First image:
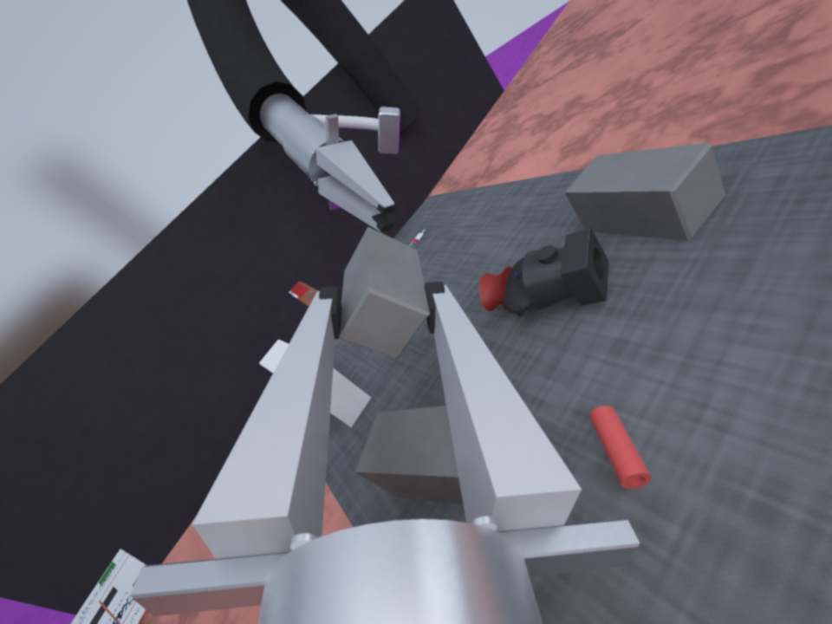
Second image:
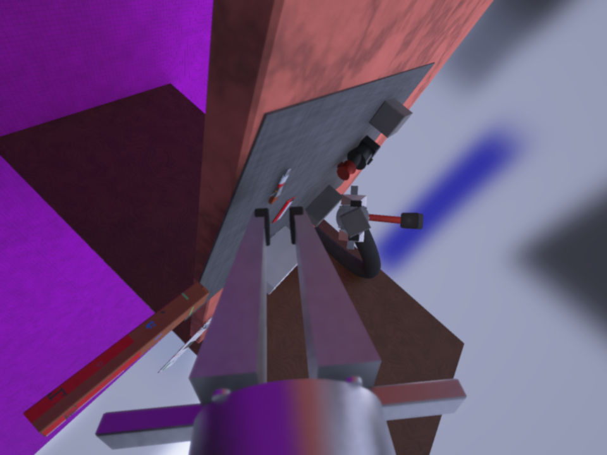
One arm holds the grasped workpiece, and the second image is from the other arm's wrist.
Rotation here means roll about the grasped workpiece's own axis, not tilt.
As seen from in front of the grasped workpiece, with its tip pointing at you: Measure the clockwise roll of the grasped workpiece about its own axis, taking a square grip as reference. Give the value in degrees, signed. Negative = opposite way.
-29.8

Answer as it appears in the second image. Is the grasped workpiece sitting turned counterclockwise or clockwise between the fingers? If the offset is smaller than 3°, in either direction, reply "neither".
Counterclockwise

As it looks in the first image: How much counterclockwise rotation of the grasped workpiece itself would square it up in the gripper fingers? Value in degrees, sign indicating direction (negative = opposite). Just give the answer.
29.8

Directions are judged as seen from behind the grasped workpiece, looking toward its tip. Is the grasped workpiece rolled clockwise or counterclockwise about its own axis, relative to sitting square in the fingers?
Clockwise
